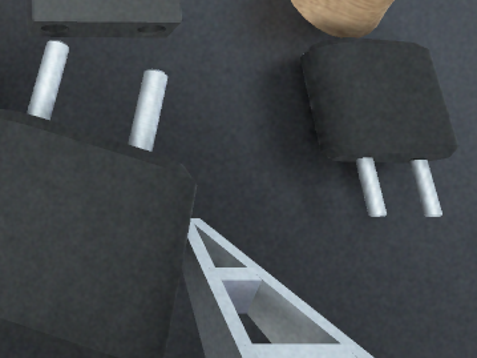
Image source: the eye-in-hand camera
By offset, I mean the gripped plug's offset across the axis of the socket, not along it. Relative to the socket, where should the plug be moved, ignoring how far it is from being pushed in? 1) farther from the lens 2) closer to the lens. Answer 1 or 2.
1

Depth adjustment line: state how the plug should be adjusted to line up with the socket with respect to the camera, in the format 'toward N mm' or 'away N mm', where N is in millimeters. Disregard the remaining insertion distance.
away 2 mm

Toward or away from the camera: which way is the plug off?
Toward the camera

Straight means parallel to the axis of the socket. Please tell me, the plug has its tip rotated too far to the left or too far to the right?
Too far to the right.

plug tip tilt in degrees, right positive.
17

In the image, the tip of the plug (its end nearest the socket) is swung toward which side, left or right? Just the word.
right
